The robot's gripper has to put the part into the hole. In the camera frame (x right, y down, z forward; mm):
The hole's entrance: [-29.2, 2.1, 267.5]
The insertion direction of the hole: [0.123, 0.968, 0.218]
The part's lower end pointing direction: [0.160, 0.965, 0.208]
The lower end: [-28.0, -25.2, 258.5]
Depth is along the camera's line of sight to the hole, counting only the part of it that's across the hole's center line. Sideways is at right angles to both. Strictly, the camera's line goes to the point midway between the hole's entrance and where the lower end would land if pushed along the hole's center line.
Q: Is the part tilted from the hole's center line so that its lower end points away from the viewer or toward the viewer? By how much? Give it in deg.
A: 1° toward
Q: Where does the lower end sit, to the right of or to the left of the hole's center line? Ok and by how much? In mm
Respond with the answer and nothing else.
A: 4 mm right
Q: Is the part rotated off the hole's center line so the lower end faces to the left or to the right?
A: Right
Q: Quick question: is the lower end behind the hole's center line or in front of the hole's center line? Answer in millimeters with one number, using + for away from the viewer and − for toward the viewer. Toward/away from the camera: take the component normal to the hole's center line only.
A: -3
